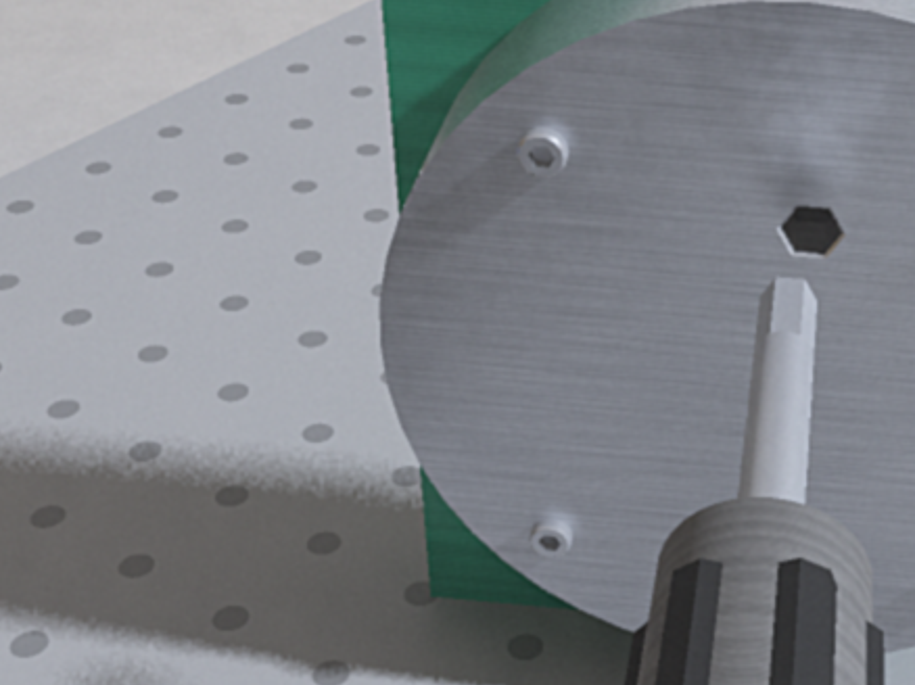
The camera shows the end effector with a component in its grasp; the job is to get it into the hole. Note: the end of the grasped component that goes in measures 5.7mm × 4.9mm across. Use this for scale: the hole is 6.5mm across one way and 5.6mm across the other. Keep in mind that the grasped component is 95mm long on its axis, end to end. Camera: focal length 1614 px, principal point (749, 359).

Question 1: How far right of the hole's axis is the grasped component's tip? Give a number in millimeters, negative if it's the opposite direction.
-1.8
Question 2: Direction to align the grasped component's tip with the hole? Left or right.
right
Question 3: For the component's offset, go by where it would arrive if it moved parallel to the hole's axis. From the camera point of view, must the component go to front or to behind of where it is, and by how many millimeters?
To front, 0.9 mm
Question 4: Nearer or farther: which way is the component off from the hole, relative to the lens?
Farther
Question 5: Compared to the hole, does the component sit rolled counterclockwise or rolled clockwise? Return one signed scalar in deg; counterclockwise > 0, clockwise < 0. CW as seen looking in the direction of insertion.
0
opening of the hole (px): (811, 232)
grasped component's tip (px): (788, 296)
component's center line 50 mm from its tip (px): (756, 670)
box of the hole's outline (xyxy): [781, 208, 840, 256]
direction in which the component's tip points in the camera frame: [0.07, -0.59, 0.81]
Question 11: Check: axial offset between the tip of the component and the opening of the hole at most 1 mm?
no
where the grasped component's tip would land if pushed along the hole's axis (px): (793, 238)
